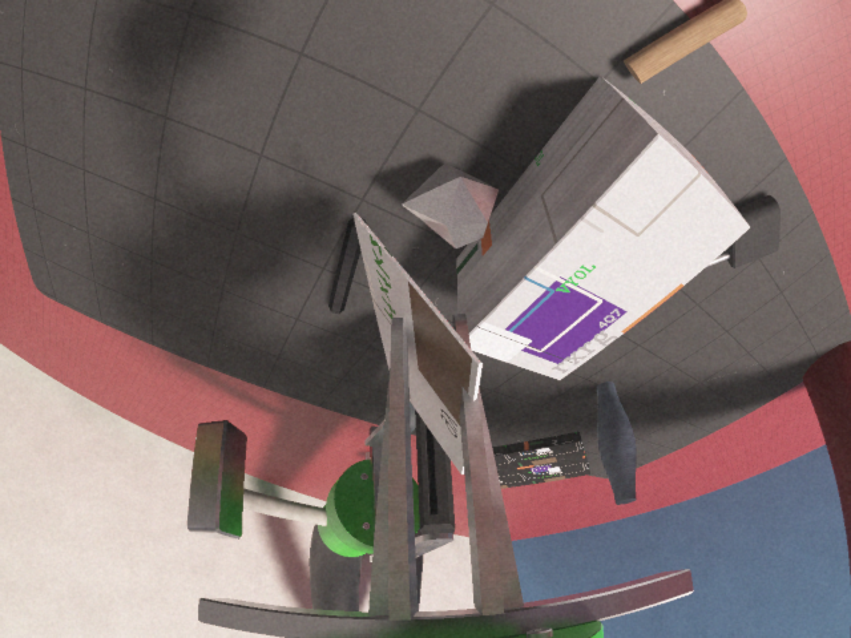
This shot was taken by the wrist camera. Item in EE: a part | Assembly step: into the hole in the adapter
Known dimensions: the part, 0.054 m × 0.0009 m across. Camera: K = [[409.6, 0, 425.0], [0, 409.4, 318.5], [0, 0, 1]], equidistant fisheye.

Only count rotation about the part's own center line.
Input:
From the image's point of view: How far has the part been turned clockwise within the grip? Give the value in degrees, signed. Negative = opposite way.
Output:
-30

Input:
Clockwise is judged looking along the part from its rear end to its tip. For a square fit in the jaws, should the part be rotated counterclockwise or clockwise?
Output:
Clockwise

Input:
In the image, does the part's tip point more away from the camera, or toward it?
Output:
Away
